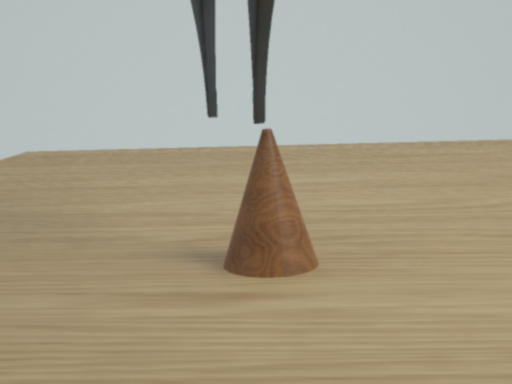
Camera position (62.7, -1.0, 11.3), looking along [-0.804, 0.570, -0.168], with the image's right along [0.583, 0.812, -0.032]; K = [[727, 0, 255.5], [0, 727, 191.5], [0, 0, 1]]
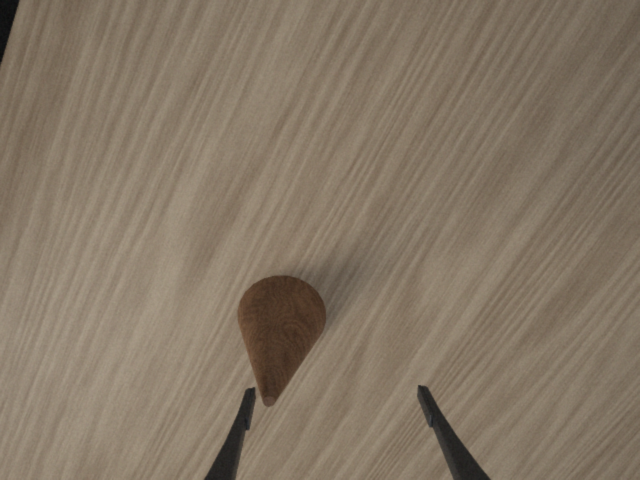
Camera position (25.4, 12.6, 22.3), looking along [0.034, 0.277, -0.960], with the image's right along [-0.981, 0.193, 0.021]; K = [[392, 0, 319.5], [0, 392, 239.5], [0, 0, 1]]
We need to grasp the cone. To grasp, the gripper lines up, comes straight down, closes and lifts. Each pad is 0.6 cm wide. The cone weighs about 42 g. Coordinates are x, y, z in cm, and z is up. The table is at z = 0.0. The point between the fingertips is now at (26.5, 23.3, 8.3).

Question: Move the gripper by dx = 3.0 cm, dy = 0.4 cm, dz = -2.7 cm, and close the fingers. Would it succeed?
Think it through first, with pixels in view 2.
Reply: Open fingertips: (204, 375) and (343, 373)
Their height above the table: 5.6 cm
Way in: clear.
The fingers overlap it by 2.3 cm from their tips.
Width at the pads: 1.8 cm
Once gripped, the pads press on it about 20° from head-on.
Weight: about 42 g
Center of mass: (279, 334), 0.2 cm horizontally from the middle of where it's gripped
The pads can hold that.
Answer: Yes

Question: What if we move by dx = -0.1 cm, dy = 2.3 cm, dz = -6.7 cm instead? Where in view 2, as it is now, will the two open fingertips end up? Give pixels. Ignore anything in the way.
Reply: (280, 351) and (394, 349)

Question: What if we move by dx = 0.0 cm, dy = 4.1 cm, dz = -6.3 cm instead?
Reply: (286, 381) and (398, 379)

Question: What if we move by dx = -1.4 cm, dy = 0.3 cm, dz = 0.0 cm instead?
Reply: (290, 393) and (451, 390)

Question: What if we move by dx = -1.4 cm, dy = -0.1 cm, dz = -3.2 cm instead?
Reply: (290, 345) and (427, 343)

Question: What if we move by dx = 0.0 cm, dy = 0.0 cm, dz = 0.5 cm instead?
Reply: (253, 401) and (420, 398)

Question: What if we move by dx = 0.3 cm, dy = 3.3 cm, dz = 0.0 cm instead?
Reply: (267, 455) and (420, 453)
